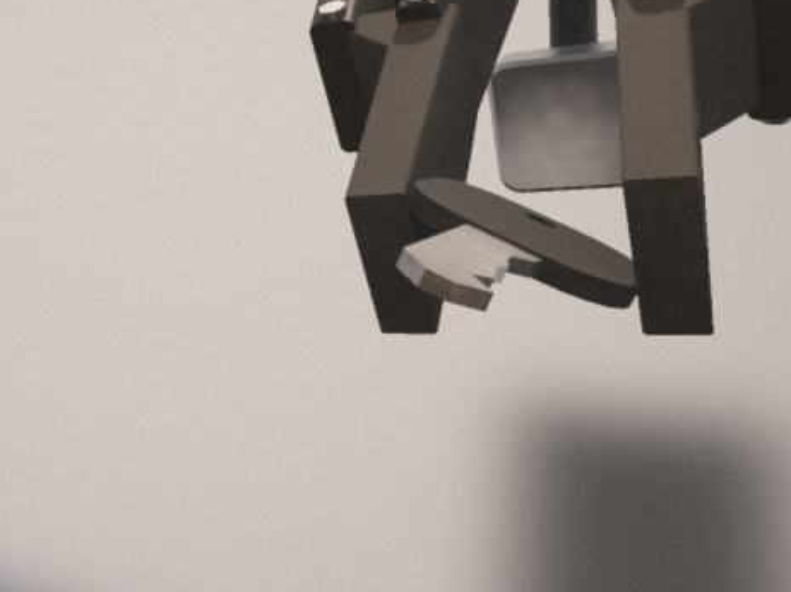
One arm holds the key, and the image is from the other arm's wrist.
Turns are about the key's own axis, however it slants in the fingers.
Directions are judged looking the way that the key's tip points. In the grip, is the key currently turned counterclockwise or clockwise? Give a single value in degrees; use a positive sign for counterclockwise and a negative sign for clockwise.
28
